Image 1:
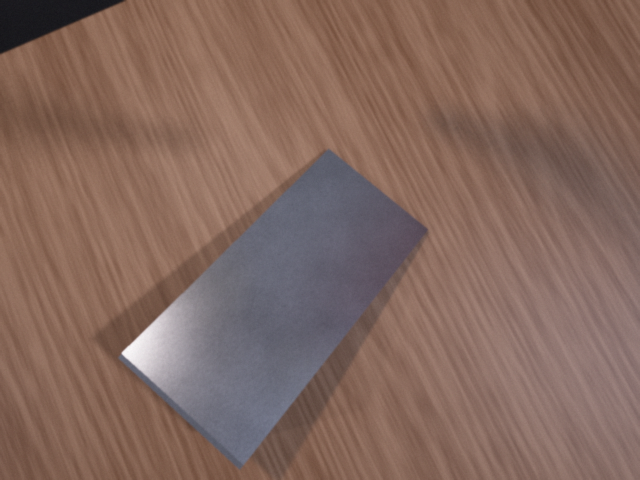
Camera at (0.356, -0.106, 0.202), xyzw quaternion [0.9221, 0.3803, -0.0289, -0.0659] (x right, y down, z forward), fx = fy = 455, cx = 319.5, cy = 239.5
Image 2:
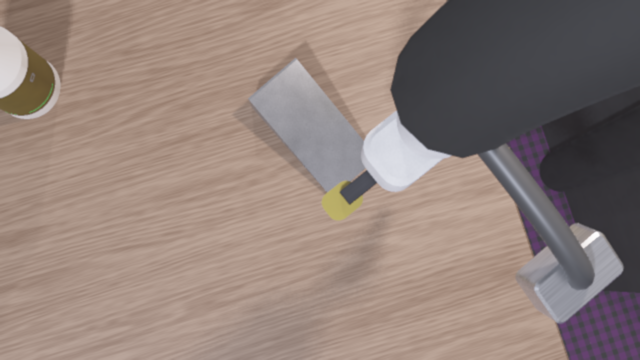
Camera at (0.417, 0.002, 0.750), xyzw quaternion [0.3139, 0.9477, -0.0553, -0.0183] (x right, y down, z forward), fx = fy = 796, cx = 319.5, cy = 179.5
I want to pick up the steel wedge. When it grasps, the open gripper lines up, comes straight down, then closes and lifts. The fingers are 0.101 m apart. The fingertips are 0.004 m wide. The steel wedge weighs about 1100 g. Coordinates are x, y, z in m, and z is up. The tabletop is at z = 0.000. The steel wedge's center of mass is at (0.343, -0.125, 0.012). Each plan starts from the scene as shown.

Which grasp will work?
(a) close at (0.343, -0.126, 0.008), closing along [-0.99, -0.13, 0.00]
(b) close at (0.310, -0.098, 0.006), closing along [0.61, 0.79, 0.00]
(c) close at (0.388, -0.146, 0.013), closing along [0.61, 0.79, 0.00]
(a)

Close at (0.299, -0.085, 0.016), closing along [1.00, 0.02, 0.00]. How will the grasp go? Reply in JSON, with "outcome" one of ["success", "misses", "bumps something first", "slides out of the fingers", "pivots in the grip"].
{"outcome": "misses"}

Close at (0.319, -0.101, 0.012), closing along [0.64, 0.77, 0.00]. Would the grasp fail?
Yes

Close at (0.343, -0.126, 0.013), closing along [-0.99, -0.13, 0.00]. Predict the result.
It's held firmly, and lifts cleanly.
